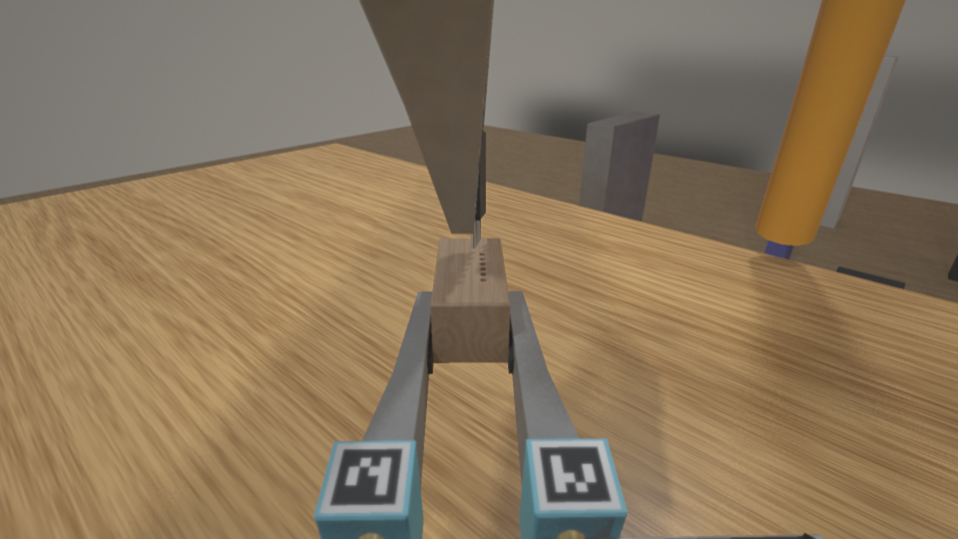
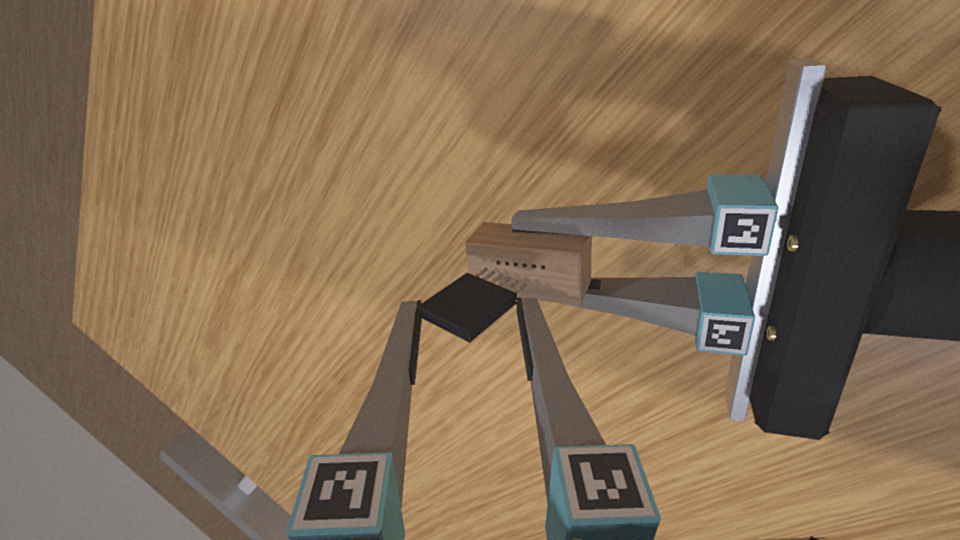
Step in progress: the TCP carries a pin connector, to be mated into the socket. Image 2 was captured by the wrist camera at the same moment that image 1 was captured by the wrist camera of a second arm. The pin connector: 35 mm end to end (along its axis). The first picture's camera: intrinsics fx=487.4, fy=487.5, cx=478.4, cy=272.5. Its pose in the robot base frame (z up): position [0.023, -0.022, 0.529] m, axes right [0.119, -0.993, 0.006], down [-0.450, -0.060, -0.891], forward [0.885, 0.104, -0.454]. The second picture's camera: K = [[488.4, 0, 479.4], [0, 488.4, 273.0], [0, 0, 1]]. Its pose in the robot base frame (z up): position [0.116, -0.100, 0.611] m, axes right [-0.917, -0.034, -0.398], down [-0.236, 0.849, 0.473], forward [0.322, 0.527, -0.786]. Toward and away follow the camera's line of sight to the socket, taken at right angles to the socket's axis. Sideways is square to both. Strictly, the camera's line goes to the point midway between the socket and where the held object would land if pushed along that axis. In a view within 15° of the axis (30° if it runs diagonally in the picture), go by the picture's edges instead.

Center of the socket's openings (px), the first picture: [482, 266]
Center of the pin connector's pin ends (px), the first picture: [476, 243]
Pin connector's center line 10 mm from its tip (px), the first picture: [476, 212]
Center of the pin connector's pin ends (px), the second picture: [505, 276]
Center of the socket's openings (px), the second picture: [520, 265]
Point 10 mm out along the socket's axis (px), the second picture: [511, 278]
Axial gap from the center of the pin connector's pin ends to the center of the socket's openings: 6.1 mm
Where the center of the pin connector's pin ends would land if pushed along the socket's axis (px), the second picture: [510, 268]
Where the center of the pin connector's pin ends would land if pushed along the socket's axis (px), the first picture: [476, 260]
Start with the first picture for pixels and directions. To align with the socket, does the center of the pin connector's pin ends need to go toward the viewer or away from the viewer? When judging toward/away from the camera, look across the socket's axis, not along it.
Toward
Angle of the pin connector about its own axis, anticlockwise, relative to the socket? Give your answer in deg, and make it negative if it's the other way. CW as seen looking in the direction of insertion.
-6
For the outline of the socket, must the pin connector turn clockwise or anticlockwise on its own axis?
Anticlockwise
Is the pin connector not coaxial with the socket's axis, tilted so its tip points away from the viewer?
No
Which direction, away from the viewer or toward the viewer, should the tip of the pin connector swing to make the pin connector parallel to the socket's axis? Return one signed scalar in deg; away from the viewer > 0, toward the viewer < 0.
+16
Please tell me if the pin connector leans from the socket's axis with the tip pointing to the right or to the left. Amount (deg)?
0°
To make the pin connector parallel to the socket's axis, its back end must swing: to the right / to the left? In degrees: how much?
0°
